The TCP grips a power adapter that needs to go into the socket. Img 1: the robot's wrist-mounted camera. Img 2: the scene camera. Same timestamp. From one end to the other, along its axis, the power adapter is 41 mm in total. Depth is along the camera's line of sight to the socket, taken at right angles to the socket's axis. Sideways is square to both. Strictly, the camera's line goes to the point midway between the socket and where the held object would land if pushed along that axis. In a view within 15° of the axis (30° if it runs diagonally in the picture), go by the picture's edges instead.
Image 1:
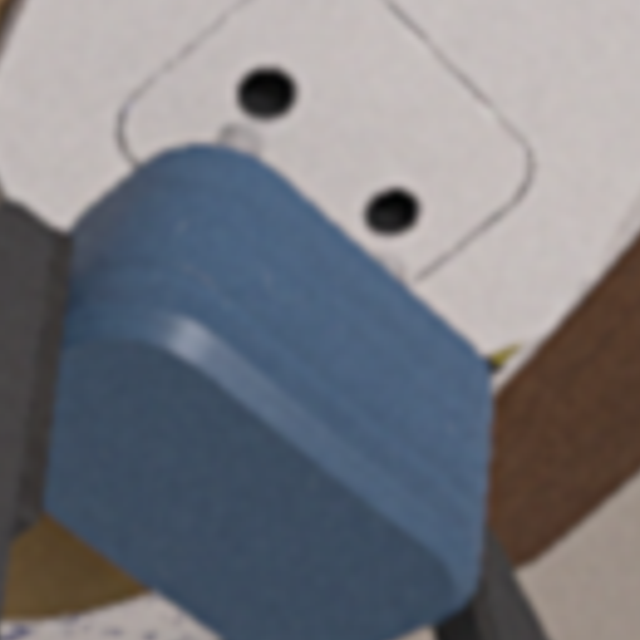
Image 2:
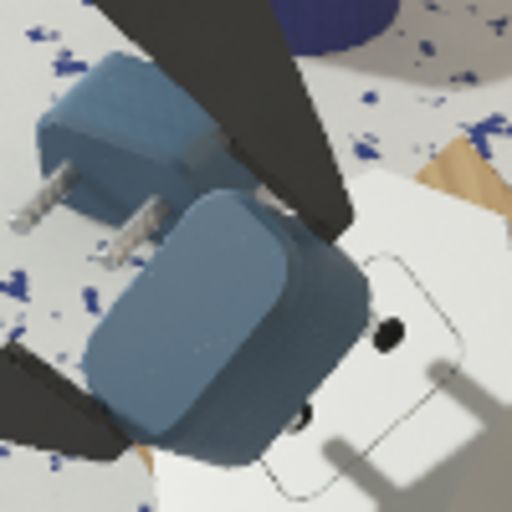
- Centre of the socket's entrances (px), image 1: (331, 155)
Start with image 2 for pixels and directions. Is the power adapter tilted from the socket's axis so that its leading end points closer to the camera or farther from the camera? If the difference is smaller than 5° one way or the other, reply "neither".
Farther
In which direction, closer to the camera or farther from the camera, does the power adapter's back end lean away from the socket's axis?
Closer
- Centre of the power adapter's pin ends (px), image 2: (329, 371)
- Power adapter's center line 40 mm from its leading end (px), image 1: (221, 513)
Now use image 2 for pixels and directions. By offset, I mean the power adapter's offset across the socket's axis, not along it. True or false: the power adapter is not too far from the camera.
True
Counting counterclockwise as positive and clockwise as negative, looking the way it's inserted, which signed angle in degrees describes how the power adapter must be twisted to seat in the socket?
-4°
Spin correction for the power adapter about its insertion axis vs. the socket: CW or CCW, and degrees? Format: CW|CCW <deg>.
CW 4
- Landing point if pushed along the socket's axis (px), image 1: (306, 173)
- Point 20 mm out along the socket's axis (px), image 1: (361, 266)
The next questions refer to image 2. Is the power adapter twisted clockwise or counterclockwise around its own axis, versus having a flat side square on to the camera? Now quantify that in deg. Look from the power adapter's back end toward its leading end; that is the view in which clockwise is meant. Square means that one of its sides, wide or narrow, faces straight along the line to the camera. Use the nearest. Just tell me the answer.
Clockwise, 22°
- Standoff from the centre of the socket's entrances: 6.3 mm
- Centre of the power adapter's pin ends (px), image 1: (314, 205)
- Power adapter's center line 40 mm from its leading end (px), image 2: (188, 317)
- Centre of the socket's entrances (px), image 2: (342, 376)
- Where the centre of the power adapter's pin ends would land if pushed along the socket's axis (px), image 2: (349, 389)
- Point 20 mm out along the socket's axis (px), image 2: (274, 317)
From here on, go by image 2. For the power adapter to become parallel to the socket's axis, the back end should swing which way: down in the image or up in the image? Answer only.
Up
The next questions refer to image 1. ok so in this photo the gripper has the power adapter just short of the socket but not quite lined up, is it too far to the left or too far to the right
too far to the left
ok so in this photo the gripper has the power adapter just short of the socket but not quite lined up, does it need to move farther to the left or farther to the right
farther to the right
